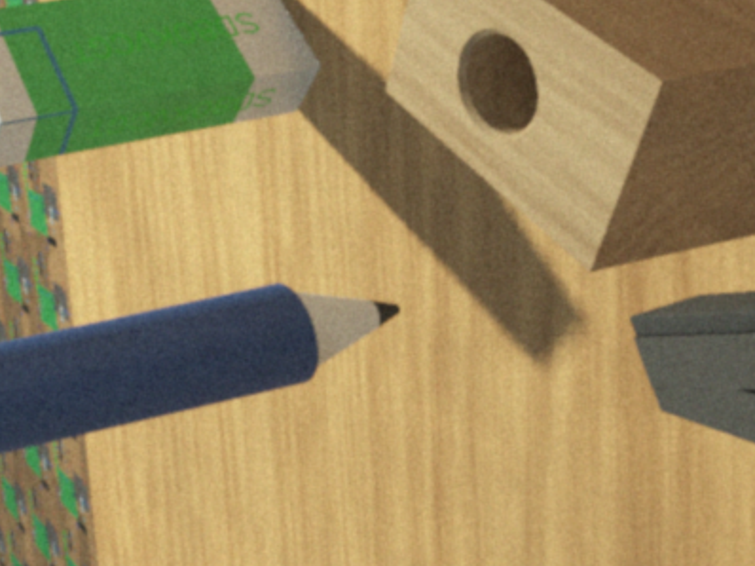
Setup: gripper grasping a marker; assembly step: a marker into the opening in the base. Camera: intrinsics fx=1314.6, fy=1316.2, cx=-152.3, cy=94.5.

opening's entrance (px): [496, 85]
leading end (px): [397, 308]
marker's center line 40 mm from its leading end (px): [80, 379]
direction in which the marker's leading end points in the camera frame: [0.96, -0.16, 0.21]
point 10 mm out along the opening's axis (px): [427, 97]
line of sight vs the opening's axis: 52°
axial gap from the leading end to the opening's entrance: 25 mm
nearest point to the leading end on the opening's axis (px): [323, 117]
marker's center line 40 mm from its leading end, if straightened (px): [80, 379]
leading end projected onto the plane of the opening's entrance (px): [576, 268]

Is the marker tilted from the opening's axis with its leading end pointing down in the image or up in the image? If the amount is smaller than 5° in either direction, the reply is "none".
none

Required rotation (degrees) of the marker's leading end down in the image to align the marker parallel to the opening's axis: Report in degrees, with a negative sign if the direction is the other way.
0

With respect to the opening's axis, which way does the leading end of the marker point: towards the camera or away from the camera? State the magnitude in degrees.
0°

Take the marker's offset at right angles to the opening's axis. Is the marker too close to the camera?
Yes.

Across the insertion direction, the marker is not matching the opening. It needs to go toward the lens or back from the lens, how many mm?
Back from the lens, 5 mm.
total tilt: 0°
